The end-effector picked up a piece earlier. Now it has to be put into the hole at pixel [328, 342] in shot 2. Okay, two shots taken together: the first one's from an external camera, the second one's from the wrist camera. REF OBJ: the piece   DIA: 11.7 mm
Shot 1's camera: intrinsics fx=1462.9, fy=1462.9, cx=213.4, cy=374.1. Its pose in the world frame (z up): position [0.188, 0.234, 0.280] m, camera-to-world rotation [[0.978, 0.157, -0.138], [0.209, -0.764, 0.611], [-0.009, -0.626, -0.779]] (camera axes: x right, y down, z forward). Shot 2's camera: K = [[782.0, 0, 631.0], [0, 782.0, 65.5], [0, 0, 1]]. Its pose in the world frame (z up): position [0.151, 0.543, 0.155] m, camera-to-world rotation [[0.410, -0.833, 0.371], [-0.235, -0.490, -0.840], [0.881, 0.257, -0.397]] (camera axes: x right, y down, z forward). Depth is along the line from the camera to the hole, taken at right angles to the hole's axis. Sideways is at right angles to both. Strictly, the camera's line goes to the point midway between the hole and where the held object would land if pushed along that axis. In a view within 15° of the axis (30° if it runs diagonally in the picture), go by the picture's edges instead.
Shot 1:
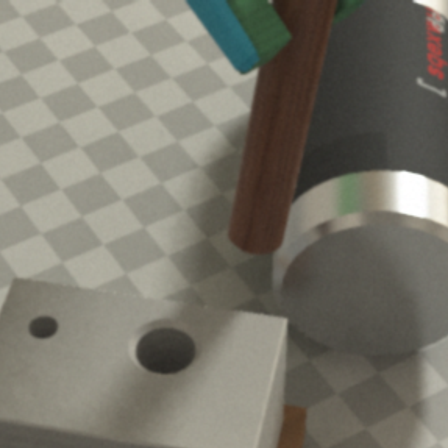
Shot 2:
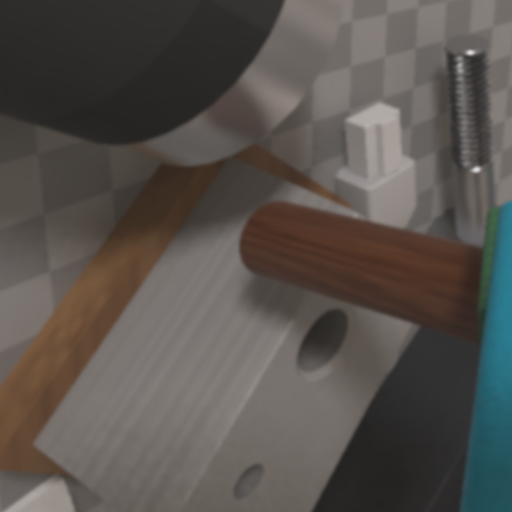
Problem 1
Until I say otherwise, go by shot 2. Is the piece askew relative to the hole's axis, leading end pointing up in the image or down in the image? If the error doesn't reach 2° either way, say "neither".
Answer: down
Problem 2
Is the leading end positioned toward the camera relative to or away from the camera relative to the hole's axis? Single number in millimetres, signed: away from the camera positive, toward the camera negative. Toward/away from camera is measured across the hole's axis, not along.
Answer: -30.7
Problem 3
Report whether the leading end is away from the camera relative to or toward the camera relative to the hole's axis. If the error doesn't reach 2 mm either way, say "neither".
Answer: toward
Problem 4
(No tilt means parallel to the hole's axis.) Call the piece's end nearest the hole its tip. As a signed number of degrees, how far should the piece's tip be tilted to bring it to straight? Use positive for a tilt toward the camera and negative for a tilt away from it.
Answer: +10°
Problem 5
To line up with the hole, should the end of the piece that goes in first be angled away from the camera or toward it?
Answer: toward
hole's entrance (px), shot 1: [165, 346]
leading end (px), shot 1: [254, 242]
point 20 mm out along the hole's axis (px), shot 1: [161, 277]
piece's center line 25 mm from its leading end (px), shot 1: [274, 141]
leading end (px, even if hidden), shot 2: [266, 236]
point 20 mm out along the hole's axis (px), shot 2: [412, 388]
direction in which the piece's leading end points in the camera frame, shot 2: [-0.87, -0.07, 0.48]
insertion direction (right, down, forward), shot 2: [-0.88, -0.26, 0.40]
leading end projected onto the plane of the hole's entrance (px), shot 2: [262, 234]
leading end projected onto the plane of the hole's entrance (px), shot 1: [254, 245]
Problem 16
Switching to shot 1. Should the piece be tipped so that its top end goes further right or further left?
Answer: left
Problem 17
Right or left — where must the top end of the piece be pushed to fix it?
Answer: It must be pushed to the left.
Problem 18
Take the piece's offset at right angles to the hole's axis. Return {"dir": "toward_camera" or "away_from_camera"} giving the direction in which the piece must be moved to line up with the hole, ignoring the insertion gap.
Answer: {"dir": "toward_camera"}
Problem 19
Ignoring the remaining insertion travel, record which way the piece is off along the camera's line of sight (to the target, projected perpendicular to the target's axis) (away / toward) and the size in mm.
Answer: Away, 26.8 mm
